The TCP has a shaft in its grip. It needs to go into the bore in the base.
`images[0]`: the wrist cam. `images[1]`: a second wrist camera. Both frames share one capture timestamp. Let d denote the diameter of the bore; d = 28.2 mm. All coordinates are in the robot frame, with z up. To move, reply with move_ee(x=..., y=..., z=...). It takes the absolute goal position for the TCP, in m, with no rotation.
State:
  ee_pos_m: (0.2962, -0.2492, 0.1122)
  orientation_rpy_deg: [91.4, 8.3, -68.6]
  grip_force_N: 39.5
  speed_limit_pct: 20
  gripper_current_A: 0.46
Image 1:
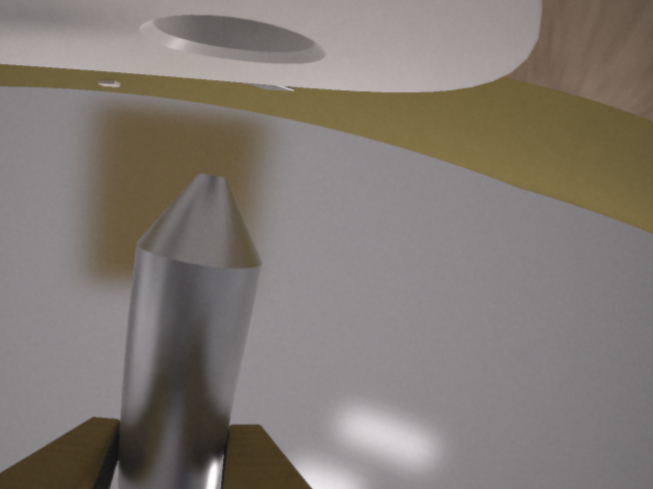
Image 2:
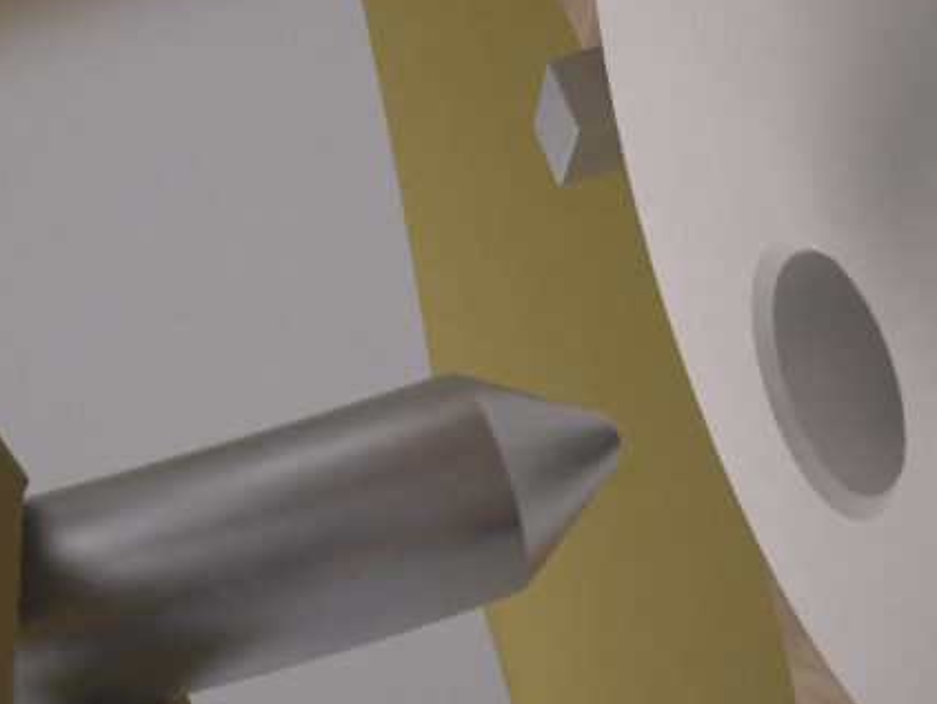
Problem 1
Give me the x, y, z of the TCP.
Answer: (0.2962, -0.2492, 0.1122)
